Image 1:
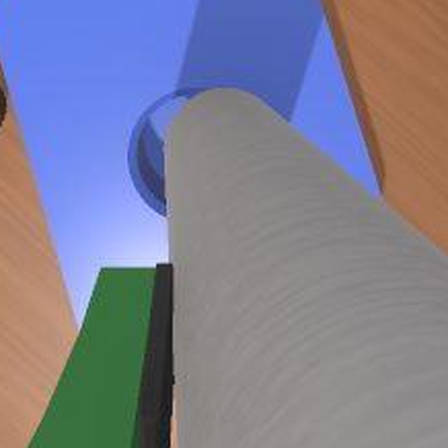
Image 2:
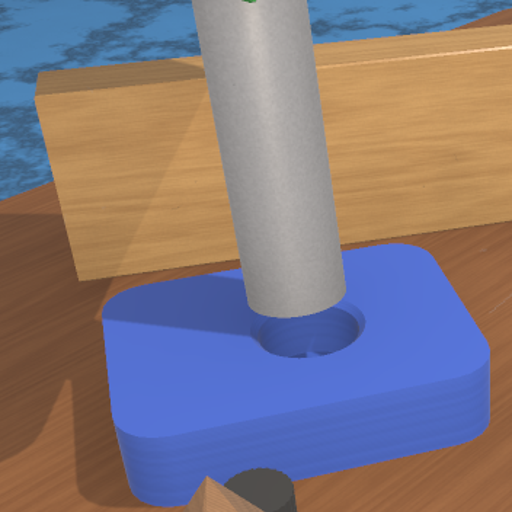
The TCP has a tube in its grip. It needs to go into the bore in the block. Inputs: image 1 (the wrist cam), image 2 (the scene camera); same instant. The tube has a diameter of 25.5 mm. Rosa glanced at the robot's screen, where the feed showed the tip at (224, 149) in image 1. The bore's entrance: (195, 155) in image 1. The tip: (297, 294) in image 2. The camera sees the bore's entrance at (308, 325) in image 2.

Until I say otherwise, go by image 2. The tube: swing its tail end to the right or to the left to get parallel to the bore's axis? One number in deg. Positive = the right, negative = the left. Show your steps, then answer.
Tip at (297, 294)
50 mm back along its center line: (266, 106)
If it were straight, that would be at (275, 111)
The difference has a component of 8.4 px to the left
At about 4.3 px/mm, that's 8.4 / 4.3 = 2.0 mm
Its tail end leans asin(2.0 / 50) = 2° that way, so its tip points to the right
So: 2
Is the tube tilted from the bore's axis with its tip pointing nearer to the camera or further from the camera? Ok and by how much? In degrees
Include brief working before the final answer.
Tip at (297, 294)
50 mm back along its center line: (266, 106)
If it were straight, that would be at (275, 111)
The difference has a component of 7.1 px further from the camera
At about 1.56 px/mm, that's 7.1 / 1.56 = 4.6 mm
Its tail end leans asin(4.6 / 50) = 5° that way, so its tip points nearer to the camera
So: nearer, 5°
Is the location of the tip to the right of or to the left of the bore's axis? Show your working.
Tip at (297, 294), bore at (308, 325)
Gap along the axis ≈ 5.6 mm
Pushed straight in, it lands at (299, 313)
Its miss has a component of 7.2 px to the left
Scale that way ≈ 3.88 px/mm
Offset = 7.2 / 3.88 = 1.9 mm
So: left
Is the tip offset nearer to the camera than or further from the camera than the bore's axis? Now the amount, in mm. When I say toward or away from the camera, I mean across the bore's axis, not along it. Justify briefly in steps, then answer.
Image 2: tip at (297, 294), bore at (308, 325)
Image 1: tip at (224, 149), bore at (195, 155)
Let g be the gap along the axis, d the offset away from image 2's camera, and s the offset to the right in image 2
s ≈ -1.9 mm
In image 2 it looks 8.3 mm out along the axis: 0.85 g + 0.53 d = 8.3
In image 1 it looks 5.9 mm across the axis (right is positive): 0.96 d + 0.27 s = 5.9
Solving: g = 5.6 mm, d = 6.7 mm
So: further, 6.7 mm
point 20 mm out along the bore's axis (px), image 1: (192, 183)
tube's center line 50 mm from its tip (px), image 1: (260, 220)
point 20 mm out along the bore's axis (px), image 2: (300, 257)
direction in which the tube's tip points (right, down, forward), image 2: [0.07, 0.87, 0.49]
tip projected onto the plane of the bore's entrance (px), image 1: (224, 142)
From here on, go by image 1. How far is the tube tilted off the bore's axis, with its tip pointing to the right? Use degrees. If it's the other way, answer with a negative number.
-5
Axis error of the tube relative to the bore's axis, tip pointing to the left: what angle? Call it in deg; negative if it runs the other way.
5
